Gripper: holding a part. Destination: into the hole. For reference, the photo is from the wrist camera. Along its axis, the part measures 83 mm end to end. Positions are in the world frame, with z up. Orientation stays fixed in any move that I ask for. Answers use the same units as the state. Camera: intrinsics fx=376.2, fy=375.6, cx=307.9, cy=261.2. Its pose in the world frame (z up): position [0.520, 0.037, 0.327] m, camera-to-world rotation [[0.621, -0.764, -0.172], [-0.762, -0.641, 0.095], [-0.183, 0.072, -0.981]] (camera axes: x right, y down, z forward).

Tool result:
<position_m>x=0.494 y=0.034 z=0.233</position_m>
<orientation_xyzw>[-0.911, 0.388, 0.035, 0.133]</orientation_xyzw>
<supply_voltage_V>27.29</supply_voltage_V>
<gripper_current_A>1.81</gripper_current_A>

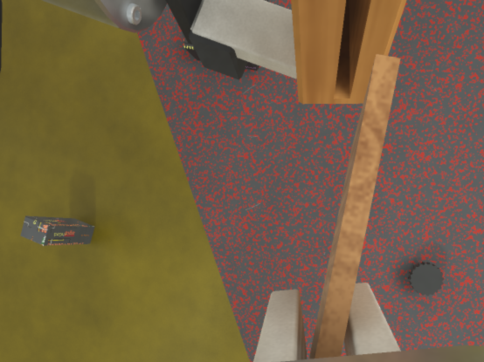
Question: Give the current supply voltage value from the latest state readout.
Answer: 27.29 V

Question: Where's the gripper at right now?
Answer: x=0.494 y=0.034 z=0.233

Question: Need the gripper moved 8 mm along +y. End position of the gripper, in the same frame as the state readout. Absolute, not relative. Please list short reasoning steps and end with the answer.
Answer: Now at x=0.494 y=0.034 z=0.233
Move by x=0.000 y=0.008 z=0.000
x: 0.494 + 0.000 = 0.494
y: 0.034 + 0.008 = 0.042
z: 0.233 + 0.000 = 0.233
=> x=0.494 y=0.042 z=0.233

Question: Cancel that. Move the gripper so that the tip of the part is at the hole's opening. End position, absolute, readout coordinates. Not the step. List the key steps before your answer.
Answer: Now at x=0.494 y=0.034 z=0.233
Move by x=0.009 y=0.014 z=0.001
x: 0.494 + 0.009 = 0.503
y: 0.034 + 0.014 = 0.048
z: 0.233 + 0.001 = 0.234
=> x=0.503 y=0.048 z=0.234
